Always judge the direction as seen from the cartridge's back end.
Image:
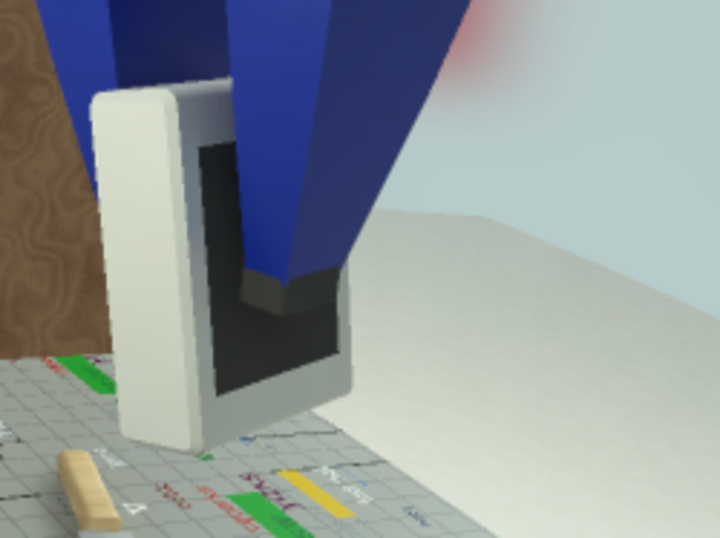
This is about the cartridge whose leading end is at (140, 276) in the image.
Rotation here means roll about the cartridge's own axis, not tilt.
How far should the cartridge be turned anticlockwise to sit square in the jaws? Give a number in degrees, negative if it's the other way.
12
